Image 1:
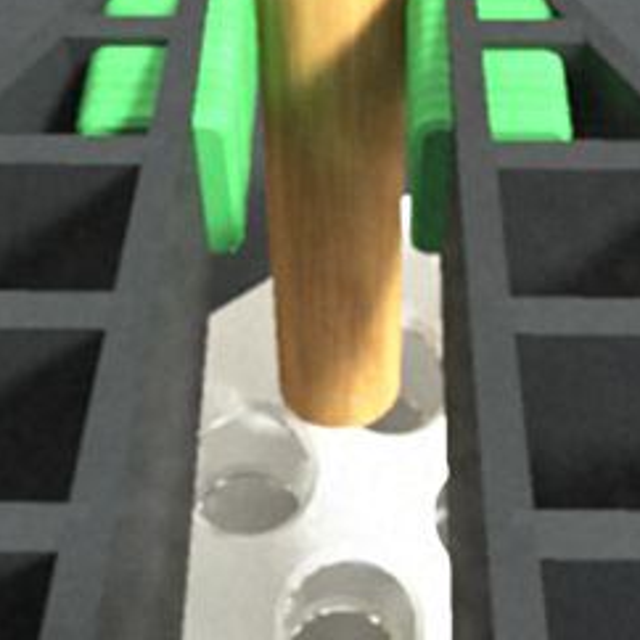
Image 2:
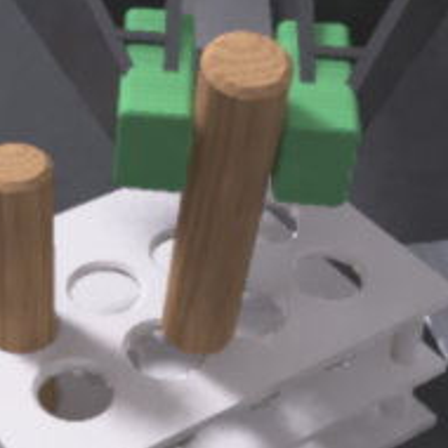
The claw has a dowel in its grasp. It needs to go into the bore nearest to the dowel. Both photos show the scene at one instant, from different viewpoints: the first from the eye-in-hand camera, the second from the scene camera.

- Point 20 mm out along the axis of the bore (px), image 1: (405, 286)
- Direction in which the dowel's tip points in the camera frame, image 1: [0.00, 0.80, 0.59]
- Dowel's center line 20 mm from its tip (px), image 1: (336, 253)
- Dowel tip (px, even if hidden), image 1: (339, 385)
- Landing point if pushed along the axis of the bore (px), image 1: (337, 396)
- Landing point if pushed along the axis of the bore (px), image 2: (196, 338)
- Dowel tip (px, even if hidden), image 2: (197, 326)

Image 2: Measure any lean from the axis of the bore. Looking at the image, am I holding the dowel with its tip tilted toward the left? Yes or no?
Yes

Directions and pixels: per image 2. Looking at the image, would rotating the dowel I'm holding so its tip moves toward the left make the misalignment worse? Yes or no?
Yes
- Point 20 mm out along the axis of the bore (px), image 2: (168, 258)
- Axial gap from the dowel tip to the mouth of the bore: 2.6 mm
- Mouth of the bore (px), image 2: (164, 347)
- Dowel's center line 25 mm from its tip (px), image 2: (213, 241)
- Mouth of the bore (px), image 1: (389, 374)

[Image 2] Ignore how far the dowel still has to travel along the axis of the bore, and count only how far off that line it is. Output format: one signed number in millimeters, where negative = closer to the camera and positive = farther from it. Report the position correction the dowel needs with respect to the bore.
-2.8

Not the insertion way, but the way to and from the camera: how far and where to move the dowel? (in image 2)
2.8 mm closer to the camera

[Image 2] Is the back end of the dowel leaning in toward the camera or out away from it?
toward

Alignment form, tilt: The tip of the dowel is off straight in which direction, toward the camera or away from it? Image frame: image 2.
The tip is off straight by 13.8° away from the camera.

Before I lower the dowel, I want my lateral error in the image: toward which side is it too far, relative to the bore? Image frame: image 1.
The left.

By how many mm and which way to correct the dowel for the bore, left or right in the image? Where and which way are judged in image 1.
5.1 mm right
